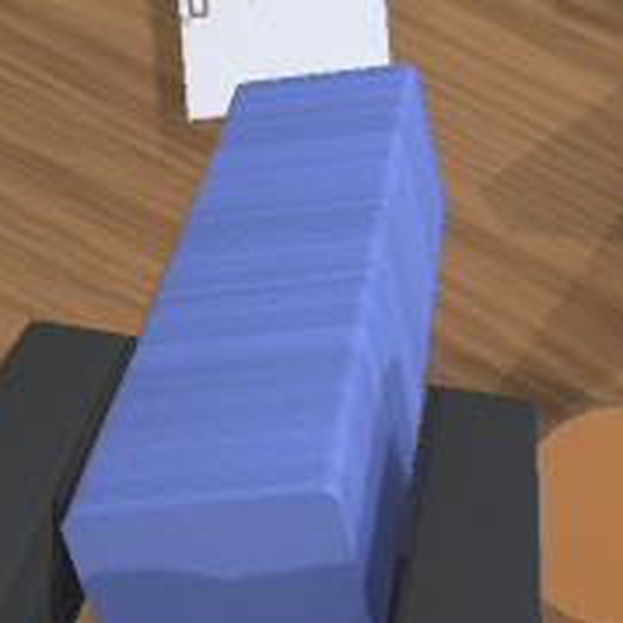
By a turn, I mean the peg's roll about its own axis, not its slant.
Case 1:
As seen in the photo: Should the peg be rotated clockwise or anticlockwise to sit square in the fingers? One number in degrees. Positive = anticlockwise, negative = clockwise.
-17
